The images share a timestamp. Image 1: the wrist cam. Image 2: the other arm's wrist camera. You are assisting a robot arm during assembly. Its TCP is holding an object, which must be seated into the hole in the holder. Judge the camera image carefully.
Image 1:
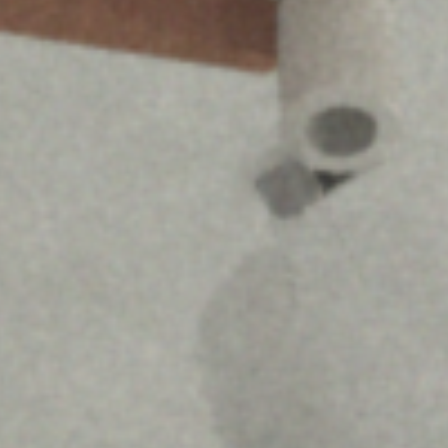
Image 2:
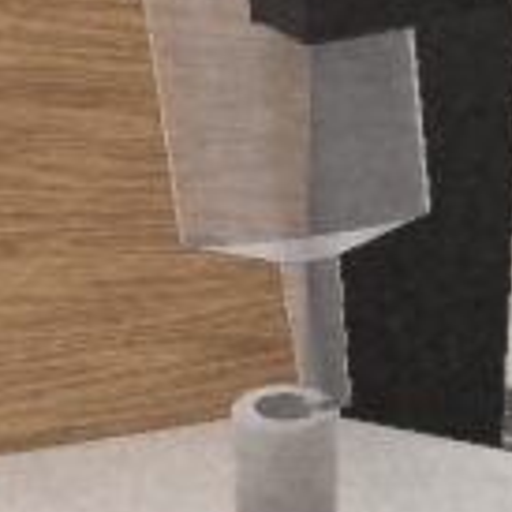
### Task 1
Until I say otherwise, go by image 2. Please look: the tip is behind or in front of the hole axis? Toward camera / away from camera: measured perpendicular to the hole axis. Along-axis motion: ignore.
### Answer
In front
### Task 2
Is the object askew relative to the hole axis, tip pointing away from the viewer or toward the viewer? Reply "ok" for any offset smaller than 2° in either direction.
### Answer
Toward
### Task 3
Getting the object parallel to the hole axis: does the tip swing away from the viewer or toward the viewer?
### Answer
Away
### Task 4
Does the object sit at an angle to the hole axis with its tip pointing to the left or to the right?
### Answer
Right
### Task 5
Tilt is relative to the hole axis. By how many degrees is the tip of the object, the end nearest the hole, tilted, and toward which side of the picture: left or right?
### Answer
8° to the right
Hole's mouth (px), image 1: (341, 132)
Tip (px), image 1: (280, 164)
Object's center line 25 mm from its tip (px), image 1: (365, 390)
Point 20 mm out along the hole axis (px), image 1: (352, 315)
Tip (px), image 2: (327, 405)
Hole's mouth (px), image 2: (285, 406)
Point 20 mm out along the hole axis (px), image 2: (285, 212)
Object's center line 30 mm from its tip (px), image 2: (287, 85)
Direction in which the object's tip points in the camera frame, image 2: [0.13, 0.94, 0.32]
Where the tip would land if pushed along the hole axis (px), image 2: (327, 423)
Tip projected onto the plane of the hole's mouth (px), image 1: (280, 148)
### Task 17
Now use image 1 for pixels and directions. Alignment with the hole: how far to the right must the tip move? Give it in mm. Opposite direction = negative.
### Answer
5.5
